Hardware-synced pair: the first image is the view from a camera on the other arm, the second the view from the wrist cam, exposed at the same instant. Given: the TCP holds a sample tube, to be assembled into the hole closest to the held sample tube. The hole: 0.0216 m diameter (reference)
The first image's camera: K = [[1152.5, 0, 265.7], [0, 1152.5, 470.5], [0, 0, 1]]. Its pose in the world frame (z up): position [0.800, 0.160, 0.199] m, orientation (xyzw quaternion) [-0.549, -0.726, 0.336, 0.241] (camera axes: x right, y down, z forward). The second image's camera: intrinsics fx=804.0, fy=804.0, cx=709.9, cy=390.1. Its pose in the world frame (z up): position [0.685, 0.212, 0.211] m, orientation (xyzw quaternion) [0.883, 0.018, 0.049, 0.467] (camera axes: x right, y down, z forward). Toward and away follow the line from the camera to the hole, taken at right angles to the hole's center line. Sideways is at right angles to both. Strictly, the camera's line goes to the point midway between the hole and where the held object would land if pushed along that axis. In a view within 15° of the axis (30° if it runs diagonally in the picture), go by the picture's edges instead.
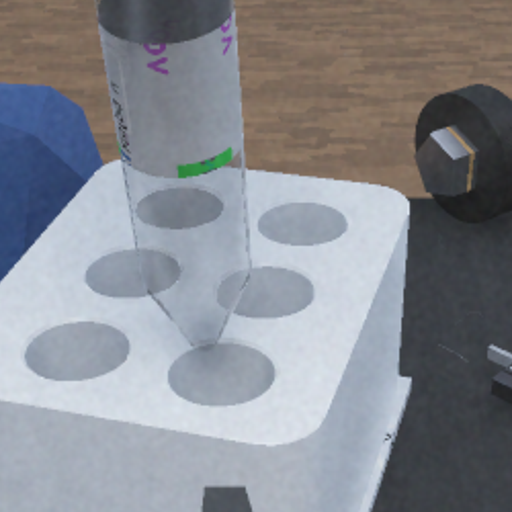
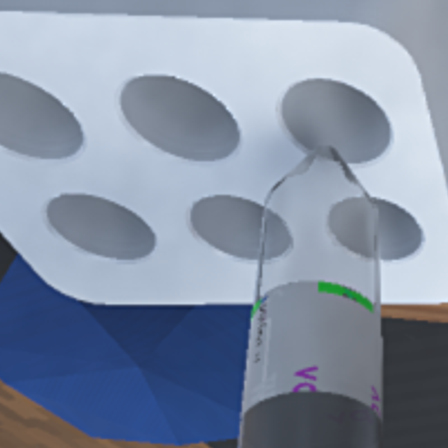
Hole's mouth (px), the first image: [221, 370]
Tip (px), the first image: [204, 342]
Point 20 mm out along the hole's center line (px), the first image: [216, 284]
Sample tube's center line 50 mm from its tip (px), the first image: [179, 125]
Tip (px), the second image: [326, 155]
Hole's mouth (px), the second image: [336, 125]
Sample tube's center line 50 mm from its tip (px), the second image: [317, 333]
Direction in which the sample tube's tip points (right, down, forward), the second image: [-0.23, -0.80, 0.55]
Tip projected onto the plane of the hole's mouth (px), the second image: [330, 141]
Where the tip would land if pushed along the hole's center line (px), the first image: [205, 360]
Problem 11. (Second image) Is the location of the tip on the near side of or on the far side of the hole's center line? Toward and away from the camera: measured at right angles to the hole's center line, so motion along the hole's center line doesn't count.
Far side
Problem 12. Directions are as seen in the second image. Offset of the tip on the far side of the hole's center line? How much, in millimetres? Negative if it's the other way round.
5
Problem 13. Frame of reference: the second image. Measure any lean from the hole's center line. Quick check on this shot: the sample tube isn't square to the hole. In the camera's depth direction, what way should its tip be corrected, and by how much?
Toward the camera, 6°
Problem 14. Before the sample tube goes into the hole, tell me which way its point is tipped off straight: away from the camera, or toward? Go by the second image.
Away
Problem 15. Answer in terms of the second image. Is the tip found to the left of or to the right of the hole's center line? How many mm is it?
0 mm
